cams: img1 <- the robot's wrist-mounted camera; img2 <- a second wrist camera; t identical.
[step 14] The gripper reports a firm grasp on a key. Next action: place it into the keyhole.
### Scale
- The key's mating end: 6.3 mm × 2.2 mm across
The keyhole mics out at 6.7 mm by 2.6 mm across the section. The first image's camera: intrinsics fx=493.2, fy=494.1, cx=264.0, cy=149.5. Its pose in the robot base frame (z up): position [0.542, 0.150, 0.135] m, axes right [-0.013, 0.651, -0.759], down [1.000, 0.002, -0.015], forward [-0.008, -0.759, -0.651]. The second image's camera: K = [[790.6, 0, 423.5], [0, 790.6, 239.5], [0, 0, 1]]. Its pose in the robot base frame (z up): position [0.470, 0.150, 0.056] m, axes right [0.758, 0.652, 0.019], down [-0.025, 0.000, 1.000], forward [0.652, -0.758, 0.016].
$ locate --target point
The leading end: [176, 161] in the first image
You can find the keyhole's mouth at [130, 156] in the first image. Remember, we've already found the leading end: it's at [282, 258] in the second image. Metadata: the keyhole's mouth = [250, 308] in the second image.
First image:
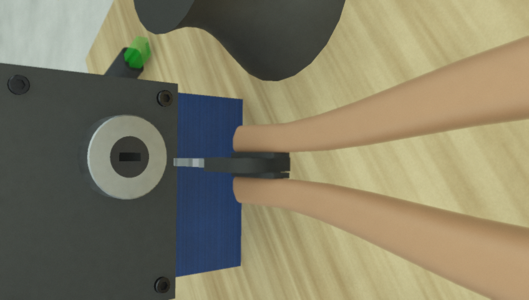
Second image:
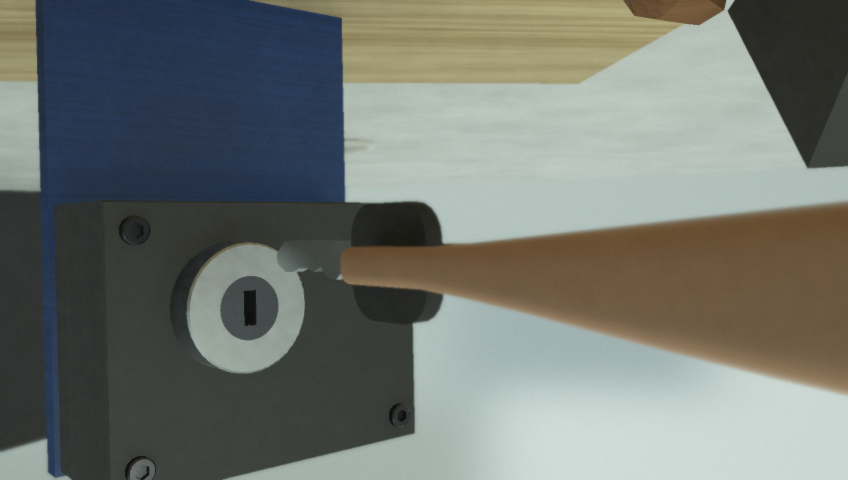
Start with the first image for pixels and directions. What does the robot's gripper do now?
Move the key 1.0 mm toward the top of the picture and 9.7 mm nearer to the camera. Then slide it straight in.
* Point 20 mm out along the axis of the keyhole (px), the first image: [163, 157]
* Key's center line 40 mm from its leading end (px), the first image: [266, 164]
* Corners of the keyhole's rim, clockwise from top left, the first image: [119, 152], [140, 152], [140, 161], [119, 161]
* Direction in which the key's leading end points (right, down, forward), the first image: [-0.65, 0.00, 0.76]
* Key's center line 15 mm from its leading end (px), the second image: [328, 259]
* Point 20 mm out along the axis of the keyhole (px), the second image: [306, 315]
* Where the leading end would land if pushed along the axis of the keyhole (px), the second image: [254, 257]
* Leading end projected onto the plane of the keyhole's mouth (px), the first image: [159, 161]
